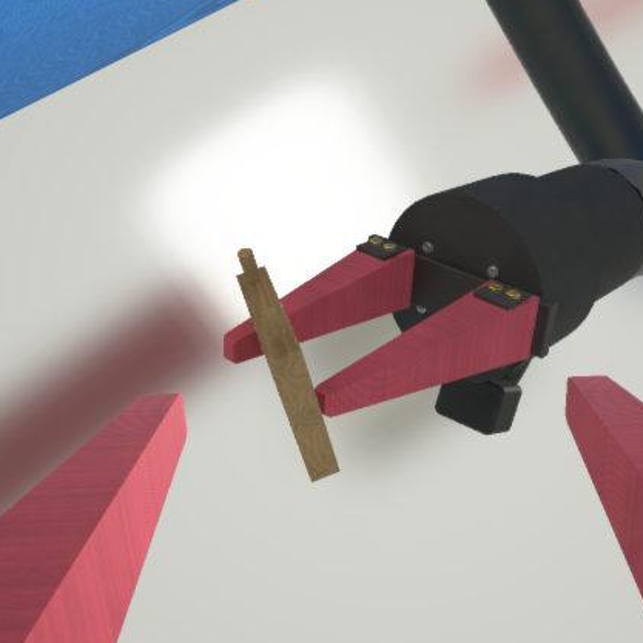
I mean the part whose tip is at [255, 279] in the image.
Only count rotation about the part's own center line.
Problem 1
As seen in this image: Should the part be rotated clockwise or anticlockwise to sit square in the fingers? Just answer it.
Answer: Anticlockwise
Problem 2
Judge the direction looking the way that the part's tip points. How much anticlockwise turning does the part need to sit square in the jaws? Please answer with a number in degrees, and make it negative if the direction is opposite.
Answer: -30
